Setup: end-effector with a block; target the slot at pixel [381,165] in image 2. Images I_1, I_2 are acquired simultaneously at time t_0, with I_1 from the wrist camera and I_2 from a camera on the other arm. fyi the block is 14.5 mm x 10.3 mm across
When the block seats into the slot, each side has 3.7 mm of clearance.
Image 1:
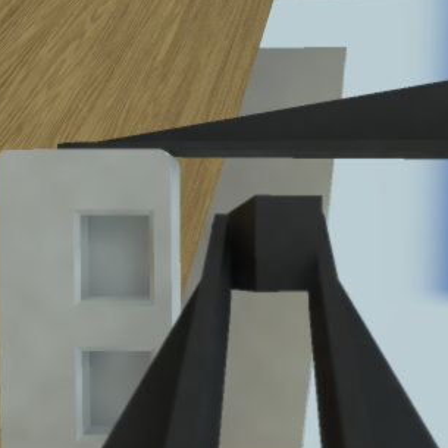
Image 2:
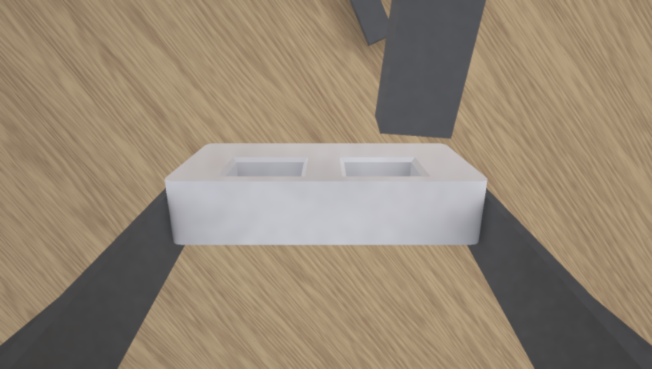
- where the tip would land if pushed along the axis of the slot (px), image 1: [237, 252]

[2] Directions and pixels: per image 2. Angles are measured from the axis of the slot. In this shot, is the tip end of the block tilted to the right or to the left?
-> It's tilted to the left.
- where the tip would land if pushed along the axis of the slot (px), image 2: [405, 205]
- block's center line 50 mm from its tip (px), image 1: [276, 246]
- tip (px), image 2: [411, 126]

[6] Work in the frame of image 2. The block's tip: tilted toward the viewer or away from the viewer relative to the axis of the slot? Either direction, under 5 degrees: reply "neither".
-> away
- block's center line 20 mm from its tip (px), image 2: [430, 27]
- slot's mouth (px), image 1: [113, 258]
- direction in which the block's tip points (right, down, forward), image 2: [-0.08, 0.86, 0.50]

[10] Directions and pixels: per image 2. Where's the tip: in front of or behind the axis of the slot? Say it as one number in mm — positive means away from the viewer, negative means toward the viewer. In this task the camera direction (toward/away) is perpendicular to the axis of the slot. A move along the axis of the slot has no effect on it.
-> -30.7

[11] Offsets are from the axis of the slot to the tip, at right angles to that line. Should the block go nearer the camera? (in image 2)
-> No
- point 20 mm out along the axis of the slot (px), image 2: [384, 98]
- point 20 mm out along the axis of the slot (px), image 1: [95, 262]
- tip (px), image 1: [234, 255]

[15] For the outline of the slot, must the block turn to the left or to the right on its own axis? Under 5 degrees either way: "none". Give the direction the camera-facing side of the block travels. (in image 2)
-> none

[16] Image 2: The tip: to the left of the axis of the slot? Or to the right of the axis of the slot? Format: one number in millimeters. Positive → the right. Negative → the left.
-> 6.8
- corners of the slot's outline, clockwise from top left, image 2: [344, 158], [411, 158], [424, 174], [346, 174]

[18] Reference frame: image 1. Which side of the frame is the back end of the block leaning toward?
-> Right

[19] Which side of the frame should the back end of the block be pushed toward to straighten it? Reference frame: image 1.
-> Left

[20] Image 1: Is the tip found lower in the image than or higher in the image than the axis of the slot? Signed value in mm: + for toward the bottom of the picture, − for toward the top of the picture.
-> -1.4
